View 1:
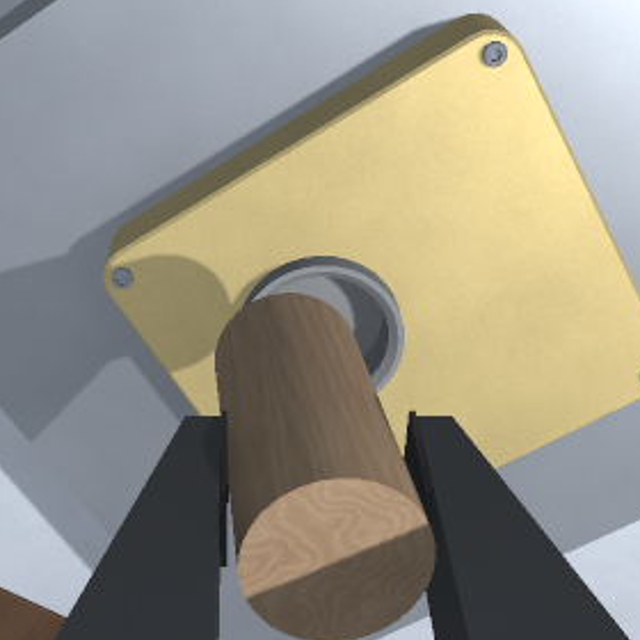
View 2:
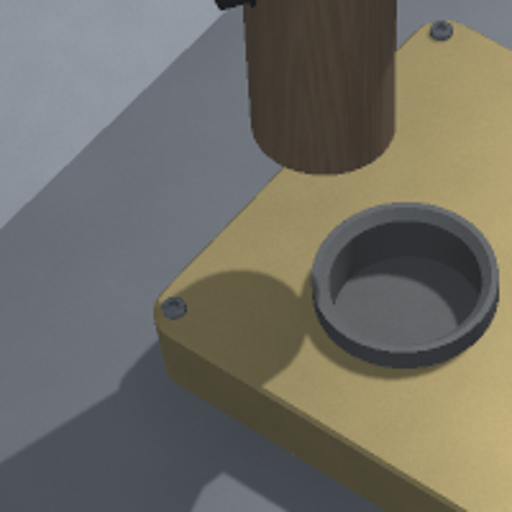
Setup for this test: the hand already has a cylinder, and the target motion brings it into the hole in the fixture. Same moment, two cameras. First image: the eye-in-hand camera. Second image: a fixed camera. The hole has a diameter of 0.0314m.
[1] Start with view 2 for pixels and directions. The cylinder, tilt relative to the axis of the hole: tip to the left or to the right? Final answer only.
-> left
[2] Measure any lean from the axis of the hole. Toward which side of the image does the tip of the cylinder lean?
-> Left
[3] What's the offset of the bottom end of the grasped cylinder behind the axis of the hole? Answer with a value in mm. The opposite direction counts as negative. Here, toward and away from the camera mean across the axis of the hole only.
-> 10.9
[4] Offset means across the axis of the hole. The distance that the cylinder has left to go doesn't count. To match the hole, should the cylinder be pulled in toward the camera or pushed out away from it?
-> Pulled in
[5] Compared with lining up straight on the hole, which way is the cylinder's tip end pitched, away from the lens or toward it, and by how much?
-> Toward the lens, 4°
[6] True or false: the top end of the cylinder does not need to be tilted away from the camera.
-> True
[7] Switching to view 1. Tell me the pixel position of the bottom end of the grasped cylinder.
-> [285, 359]
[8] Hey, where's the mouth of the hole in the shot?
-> [321, 343]
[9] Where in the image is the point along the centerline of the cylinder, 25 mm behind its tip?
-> [300, 419]
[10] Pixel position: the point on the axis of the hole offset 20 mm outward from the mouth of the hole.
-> [326, 385]
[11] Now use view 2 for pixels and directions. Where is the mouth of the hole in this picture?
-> [405, 275]
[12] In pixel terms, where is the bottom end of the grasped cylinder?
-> [323, 122]
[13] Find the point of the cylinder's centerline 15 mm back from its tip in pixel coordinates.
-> [321, 64]
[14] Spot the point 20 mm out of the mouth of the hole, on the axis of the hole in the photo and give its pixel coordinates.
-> [400, 213]
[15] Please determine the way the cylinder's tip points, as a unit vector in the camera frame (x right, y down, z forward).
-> [-0.08, 0.55, 0.83]
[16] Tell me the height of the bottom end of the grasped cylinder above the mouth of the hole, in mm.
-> 35.5
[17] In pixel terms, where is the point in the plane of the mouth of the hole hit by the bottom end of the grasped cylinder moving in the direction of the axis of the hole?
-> [335, 237]
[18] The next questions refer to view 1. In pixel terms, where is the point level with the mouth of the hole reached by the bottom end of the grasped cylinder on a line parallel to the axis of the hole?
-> [280, 285]
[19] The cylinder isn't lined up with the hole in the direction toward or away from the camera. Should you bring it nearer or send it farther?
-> Farther
